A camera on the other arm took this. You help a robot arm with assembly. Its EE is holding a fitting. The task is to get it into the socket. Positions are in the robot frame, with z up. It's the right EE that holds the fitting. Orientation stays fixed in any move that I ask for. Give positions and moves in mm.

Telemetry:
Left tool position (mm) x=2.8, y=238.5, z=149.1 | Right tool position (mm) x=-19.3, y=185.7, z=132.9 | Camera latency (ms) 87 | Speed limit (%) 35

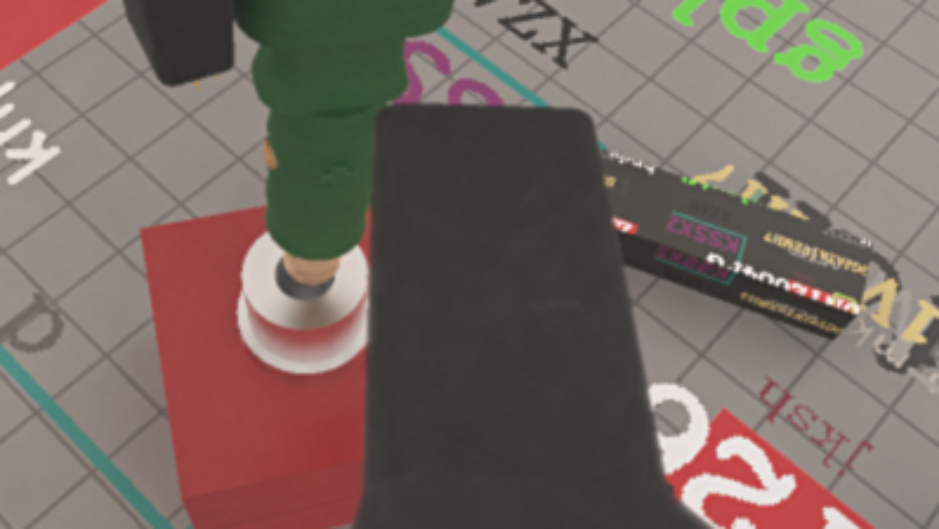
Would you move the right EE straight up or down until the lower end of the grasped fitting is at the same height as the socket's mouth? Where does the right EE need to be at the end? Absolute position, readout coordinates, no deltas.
x=-19.3, y=185.7, z=123.6
